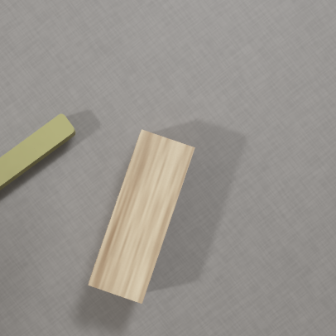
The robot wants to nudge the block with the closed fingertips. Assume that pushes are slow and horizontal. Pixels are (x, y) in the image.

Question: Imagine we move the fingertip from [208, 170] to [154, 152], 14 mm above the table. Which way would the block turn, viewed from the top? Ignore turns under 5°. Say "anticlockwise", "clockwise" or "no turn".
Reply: anticlockwise
